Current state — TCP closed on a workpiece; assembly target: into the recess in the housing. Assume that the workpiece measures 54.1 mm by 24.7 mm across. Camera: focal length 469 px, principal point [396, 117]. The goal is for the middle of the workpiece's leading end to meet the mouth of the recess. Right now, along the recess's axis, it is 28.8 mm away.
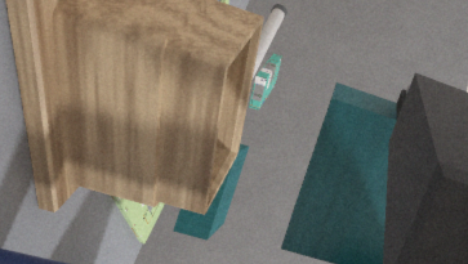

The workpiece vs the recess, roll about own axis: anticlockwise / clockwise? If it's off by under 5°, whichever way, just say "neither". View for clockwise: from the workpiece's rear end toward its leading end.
clockwise
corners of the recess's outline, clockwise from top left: [258, 31], [235, 152], [209, 199], [229, 70]
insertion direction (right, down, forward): [-0.94, -0.31, -0.13]
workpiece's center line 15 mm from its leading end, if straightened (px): [351, 175]
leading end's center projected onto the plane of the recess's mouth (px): [225, 137]
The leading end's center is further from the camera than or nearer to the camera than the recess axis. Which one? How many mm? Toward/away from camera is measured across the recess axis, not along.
Unclear from this view: somewhere between 4 mm nearer and 6 mm further. I'd look again from closer, or from another side.
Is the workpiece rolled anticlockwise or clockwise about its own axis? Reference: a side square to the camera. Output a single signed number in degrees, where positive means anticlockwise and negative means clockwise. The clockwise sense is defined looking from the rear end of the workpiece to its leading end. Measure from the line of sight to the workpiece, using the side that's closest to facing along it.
+22
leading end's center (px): [309, 162]
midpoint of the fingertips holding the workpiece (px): [401, 186]
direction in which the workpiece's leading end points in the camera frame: [-0.94, -0.32, -0.15]
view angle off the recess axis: 79°
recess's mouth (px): [233, 118]
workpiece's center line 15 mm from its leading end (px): [351, 175]
